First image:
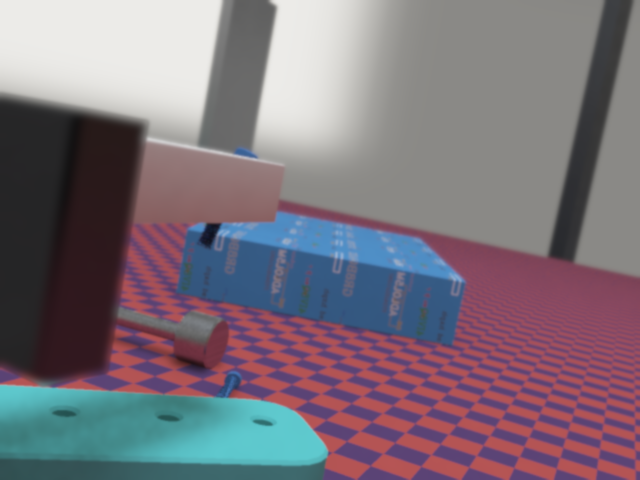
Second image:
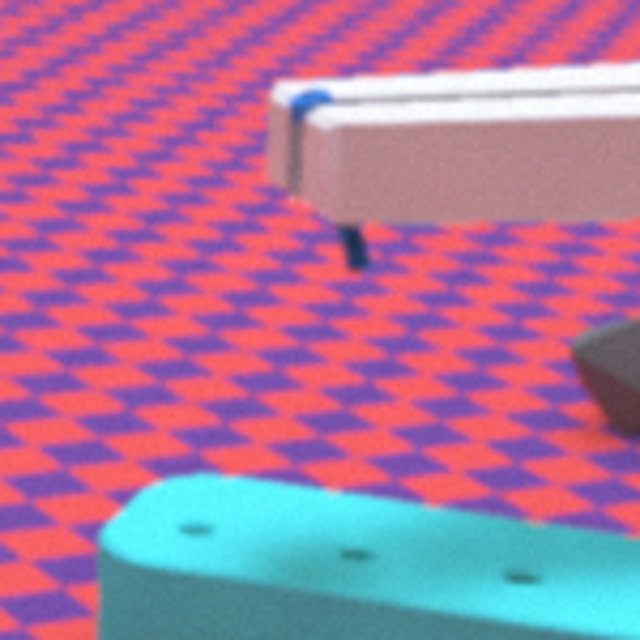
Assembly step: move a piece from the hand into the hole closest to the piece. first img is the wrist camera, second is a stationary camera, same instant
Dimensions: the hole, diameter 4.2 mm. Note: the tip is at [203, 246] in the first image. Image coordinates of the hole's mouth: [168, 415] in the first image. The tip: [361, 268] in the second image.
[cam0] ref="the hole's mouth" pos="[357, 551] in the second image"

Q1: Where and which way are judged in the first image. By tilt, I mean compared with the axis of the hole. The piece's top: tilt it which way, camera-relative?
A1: Toward the camera.
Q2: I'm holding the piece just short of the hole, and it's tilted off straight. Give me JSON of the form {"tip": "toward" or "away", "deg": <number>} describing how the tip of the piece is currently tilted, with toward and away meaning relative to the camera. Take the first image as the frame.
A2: {"tip": "toward", "deg": 12}
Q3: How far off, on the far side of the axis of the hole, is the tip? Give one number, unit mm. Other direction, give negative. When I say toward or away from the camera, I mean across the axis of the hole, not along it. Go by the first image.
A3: 1.5
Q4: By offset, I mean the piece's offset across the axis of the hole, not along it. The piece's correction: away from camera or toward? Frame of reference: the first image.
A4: Toward the camera.
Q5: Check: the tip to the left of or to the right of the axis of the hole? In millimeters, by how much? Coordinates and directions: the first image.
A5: 0.9 mm right
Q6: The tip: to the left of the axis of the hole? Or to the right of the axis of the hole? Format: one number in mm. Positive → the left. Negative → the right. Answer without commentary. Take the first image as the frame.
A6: -0.9
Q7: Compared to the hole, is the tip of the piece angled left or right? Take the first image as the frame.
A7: Left.
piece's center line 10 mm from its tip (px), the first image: [226, 198]
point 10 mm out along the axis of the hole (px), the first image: [177, 364]
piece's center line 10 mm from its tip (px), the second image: [334, 179]
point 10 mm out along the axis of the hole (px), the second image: [363, 465]
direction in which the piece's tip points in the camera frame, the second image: [0.25, 0.86, 0.43]
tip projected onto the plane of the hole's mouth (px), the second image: [343, 553]
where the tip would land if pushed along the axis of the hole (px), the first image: [174, 413]
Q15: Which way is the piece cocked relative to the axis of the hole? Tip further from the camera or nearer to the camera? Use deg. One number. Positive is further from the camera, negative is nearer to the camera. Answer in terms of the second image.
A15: 4
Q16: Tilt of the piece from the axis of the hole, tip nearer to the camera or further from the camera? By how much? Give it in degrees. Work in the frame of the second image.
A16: 4° further
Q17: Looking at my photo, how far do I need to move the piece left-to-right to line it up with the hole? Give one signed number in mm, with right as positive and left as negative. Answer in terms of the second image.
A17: +1.5 mm
